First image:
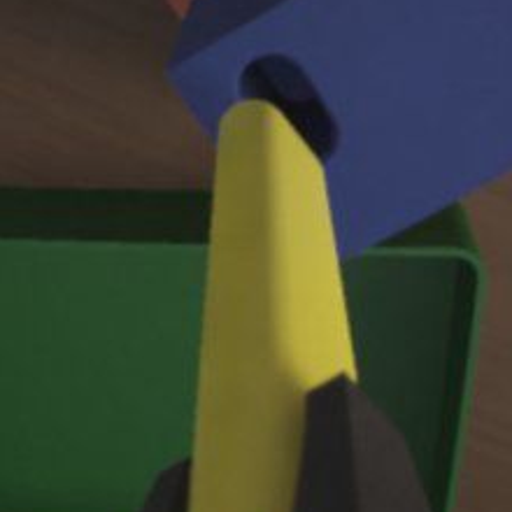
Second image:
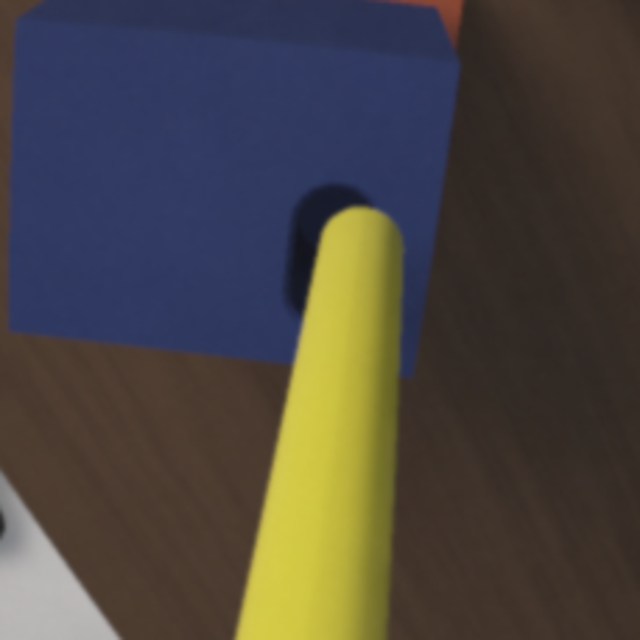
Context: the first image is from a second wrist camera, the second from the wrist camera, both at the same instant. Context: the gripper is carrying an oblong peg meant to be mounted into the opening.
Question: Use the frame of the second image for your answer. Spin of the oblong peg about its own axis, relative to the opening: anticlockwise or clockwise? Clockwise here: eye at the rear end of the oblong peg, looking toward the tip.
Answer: Anticlockwise
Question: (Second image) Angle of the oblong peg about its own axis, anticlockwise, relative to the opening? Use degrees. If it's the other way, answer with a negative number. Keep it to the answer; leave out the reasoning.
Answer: 5
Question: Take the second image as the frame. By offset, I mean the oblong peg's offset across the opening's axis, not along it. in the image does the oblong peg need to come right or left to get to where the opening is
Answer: left
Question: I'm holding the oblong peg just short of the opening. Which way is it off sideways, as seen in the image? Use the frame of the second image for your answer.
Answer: Right.
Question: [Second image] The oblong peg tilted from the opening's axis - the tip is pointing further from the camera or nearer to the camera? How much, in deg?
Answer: 0°
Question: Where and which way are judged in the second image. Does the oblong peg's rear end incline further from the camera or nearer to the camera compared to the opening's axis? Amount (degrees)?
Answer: 0°
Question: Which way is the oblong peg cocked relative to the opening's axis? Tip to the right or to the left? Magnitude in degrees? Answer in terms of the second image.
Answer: 3° right
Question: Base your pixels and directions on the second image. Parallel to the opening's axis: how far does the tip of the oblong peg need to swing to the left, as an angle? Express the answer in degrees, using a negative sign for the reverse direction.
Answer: 3
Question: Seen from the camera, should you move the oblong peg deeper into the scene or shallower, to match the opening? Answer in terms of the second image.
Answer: Deeper
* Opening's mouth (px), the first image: (286, 112)
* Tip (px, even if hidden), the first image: (271, 152)
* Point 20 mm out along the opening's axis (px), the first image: (286, 154)
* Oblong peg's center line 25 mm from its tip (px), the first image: (274, 210)
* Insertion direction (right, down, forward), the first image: [0.03, -0.40, 0.91]
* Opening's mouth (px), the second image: (332, 260)
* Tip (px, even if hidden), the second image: (360, 279)
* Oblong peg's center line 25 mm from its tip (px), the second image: (352, 352)
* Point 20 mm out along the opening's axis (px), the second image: (329, 311)
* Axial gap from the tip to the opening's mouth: 10.9 mm
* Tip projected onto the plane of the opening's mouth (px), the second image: (360, 253)
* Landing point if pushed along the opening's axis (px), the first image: (272, 130)
